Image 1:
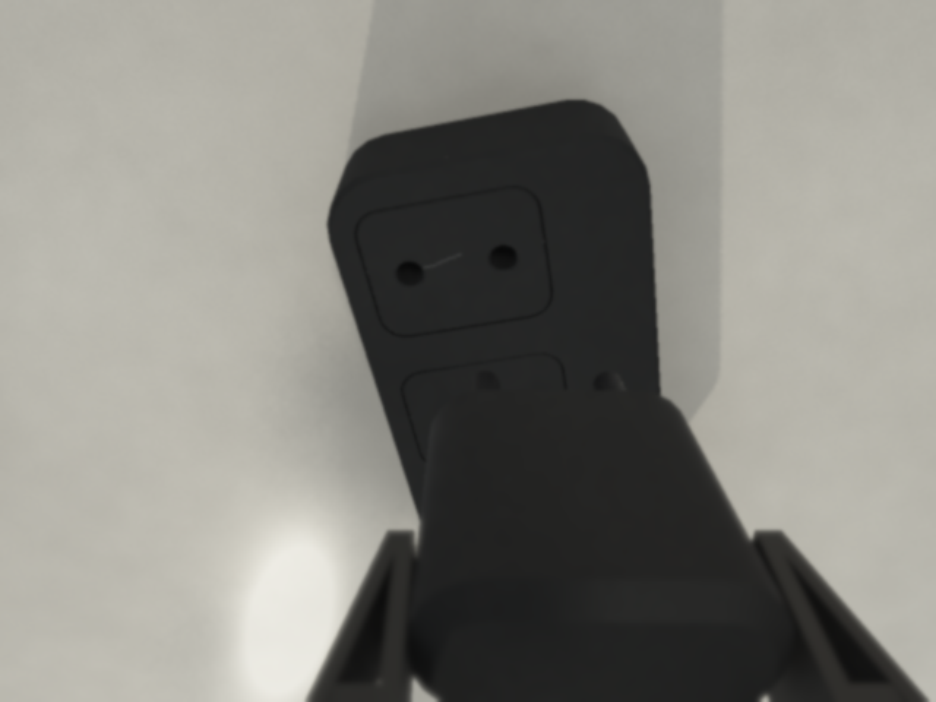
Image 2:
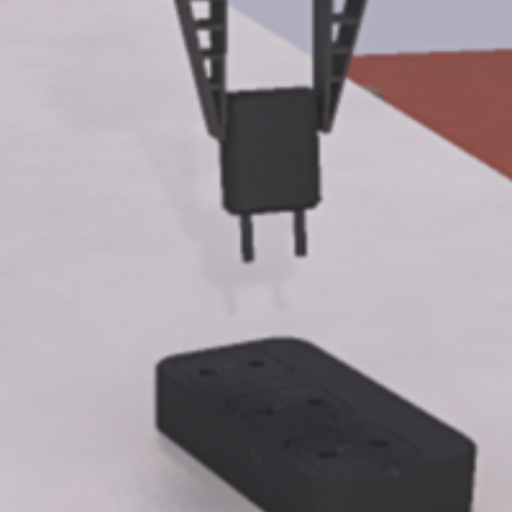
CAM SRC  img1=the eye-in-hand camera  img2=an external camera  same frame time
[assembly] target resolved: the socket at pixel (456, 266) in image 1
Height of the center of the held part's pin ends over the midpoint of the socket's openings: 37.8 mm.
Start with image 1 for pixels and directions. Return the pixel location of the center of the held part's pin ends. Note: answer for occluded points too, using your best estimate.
[545, 382]

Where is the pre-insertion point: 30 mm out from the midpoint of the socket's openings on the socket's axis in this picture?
[454, 351]

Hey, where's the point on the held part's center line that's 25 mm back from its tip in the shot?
[563, 470]

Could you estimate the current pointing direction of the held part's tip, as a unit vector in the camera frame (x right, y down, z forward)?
[0.01, -0.40, 0.92]

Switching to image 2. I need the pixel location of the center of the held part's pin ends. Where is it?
[274, 259]

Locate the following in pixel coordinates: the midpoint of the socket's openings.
[232, 368]

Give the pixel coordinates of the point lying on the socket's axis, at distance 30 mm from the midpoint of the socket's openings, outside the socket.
[233, 284]

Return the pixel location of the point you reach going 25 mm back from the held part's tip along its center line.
[271, 185]

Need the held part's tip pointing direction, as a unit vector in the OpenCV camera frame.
[0.05, 0.97, 0.25]

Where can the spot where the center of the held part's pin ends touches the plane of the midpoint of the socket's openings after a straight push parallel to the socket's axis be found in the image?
[271, 364]

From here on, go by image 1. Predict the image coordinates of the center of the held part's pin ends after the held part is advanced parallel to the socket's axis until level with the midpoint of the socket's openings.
[528, 268]

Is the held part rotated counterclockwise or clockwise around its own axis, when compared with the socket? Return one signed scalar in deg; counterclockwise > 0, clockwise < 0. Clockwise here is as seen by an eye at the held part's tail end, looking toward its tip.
-11

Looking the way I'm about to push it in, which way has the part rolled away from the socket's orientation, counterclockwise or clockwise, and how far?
Clockwise, 11°.

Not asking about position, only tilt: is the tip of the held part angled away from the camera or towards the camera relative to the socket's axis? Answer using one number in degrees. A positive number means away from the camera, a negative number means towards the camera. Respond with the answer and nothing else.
11

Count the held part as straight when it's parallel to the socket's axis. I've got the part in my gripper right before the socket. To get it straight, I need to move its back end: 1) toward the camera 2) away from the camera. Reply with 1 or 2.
2

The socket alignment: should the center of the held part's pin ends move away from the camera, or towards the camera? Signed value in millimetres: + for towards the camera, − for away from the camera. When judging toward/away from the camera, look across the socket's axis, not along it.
1.6

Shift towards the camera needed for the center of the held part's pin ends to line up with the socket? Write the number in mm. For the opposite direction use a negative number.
1.6
